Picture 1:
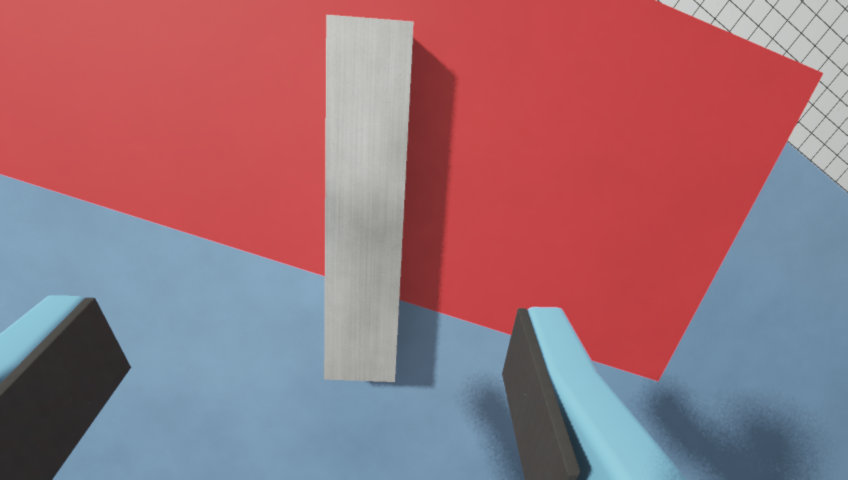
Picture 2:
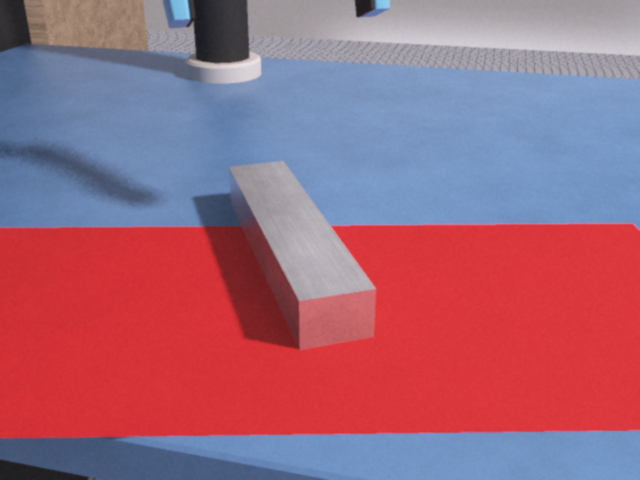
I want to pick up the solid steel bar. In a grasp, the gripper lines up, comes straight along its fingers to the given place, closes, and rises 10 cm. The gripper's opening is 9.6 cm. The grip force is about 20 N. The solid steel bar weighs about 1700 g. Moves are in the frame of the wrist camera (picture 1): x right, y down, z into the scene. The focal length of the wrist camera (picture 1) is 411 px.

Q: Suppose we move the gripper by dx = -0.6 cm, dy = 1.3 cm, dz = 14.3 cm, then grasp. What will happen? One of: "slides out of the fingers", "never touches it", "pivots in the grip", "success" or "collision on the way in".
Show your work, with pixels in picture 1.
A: Open fingertips: [287, 300] and [449, 304]
Their height above the table: 0.9 cm
Way in: clear.
The fingers overlap it by 2.6 cm from their tips.
Width at the pads: 4.0 cm
Once gripped, the pads press on it head-on.
Weight: about 1700 g
Center of mass: [367, 213]
That's more twist than the pads can resist.
Answer: pivots in the grip
